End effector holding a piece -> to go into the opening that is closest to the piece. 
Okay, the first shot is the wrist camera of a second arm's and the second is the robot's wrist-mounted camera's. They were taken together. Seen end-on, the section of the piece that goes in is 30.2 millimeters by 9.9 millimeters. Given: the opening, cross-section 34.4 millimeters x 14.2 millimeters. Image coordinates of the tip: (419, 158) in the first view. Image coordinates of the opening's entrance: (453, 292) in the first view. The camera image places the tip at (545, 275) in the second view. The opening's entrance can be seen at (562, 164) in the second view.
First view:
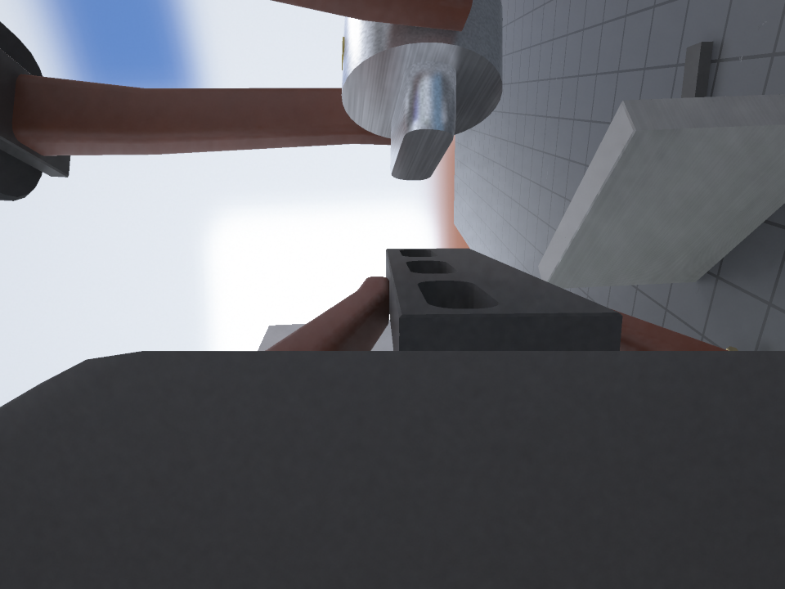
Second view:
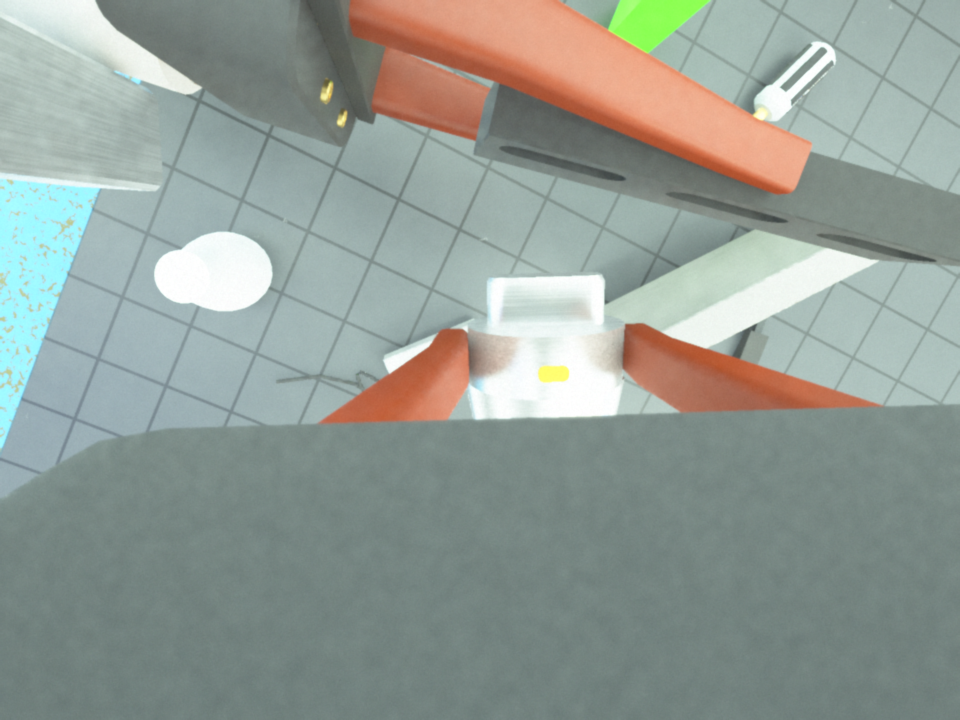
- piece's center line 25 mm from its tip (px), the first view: (421, 46)
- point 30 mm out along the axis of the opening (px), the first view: (456, 151)
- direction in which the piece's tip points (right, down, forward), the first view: [-0.02, 1.00, -0.09]
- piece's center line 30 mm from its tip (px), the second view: (544, 386)
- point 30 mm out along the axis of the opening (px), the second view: (534, 276)
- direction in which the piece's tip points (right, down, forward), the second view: [-0.03, -0.97, -0.26]
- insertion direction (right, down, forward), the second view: [0.23, -0.95, -0.19]
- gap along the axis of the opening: 29 mm
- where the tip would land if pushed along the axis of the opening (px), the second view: (574, 161)
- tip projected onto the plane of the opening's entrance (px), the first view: (418, 291)
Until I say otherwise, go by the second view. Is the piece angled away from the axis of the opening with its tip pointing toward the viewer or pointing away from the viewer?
toward
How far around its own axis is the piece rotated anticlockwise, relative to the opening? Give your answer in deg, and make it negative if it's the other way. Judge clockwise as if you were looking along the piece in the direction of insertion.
4.7
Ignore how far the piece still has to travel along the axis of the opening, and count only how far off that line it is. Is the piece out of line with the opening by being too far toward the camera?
Yes
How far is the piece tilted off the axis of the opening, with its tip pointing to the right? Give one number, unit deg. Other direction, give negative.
-14.2
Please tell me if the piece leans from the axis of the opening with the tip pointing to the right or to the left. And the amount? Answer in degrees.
left, 14.2°
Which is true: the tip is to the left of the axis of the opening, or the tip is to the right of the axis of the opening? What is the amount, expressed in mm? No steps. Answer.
right, 3 mm
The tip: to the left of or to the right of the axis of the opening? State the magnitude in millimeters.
right, 3 mm
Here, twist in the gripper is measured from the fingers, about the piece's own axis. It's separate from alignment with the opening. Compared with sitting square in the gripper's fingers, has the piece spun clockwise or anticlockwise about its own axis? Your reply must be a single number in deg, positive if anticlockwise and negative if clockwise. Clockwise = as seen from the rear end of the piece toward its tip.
0.0
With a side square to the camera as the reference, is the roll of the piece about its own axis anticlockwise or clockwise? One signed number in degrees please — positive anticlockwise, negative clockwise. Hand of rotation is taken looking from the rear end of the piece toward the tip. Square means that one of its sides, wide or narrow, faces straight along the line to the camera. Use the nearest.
-7.4
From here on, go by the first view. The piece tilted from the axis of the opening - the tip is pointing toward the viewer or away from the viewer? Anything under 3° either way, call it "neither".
toward
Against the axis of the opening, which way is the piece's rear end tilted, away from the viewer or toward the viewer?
away
